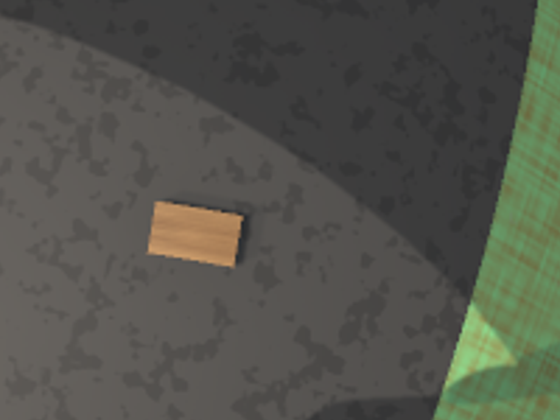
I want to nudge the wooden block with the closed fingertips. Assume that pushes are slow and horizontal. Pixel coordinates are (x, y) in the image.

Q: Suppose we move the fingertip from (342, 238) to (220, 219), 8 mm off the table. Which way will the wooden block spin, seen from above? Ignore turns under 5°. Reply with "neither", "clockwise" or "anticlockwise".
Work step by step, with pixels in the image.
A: In the image, it goes mostly left.
The center of mass is at (193, 234).
The push's line passes above the center of mass.
Pushing left, above the center of mass, turns it counterclockwise.
Answer: anticlockwise
